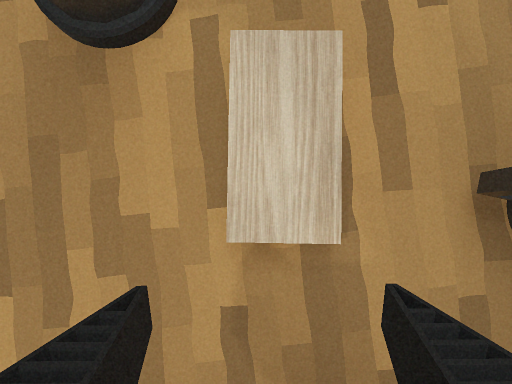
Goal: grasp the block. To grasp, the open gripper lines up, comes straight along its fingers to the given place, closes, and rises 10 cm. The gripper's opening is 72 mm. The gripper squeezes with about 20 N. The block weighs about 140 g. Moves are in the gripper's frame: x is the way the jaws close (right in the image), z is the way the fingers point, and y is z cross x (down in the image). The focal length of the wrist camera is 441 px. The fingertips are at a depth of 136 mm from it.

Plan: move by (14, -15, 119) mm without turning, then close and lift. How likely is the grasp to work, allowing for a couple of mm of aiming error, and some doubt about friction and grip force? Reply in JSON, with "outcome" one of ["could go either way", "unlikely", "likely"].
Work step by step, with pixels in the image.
Open fingertips: (222, 149) and (354, 147)
Their height above the table: 29 mm
Way in: clear.
The fingers overlap it by 7 mm from their tips.
Width at the pads: 60 mm
Once gripped, the pads press on it head-on.
Weight: about 140 g
Center of mass: (283, 140)
The pads can hold that.
Answer: {"outcome": "likely"}

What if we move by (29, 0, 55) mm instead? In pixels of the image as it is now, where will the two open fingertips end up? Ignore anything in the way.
(248, 226) and (419, 224)

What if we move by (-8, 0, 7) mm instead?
(130, 293) and (352, 291)

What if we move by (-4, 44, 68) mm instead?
(183, 295) and (330, 294)

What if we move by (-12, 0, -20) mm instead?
(88, 352) and (356, 350)

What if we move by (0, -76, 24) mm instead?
(140, 43) and (385, 38)

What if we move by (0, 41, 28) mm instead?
(177, 346) and (356, 345)

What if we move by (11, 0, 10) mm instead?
(191, 288) and (410, 286)

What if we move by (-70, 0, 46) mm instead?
(6, 238) and (181, 236)
